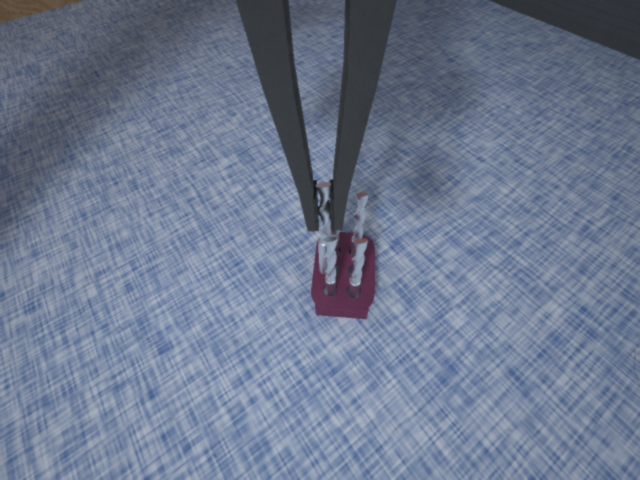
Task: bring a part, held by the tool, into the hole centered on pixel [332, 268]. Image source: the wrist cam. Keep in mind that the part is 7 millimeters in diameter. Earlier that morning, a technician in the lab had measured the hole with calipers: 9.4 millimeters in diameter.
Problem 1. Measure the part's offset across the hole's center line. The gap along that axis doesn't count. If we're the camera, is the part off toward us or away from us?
toward us
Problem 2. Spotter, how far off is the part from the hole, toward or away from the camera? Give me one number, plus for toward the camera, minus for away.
+6 mm
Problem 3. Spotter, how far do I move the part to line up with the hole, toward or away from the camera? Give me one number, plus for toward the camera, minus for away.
-6 mm
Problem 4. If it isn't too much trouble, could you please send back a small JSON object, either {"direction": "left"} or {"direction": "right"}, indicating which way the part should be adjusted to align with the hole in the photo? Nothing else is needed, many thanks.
{"direction": "right"}
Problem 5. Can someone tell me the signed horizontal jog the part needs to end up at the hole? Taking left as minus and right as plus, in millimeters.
+5 mm
